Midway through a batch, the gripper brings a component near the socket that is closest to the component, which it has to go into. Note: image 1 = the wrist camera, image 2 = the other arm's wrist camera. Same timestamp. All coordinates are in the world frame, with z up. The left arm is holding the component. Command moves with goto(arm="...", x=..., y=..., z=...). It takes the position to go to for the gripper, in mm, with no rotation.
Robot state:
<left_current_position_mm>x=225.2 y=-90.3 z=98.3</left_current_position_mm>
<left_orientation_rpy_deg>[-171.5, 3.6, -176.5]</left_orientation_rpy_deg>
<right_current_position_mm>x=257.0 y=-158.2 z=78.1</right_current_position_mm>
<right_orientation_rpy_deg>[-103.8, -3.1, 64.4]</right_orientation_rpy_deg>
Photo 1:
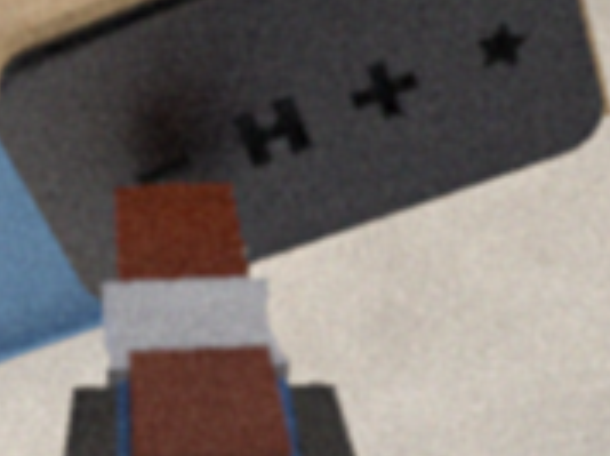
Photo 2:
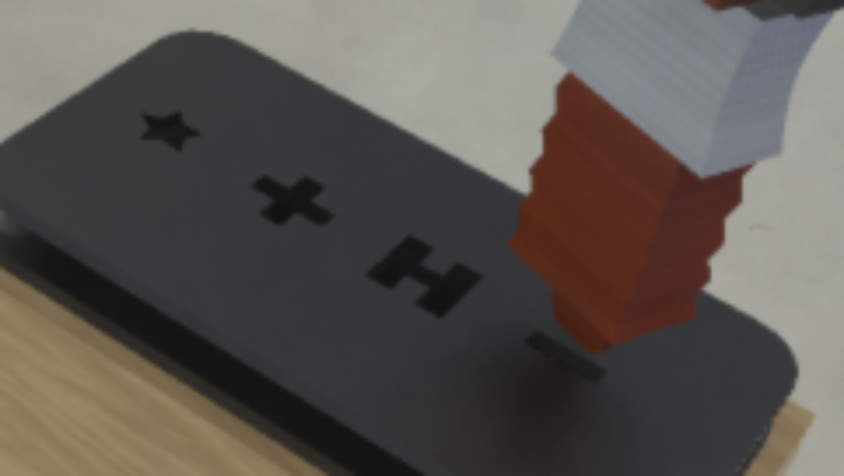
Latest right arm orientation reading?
[-103.8, -3.1, 64.4]
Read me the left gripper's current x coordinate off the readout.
225.2
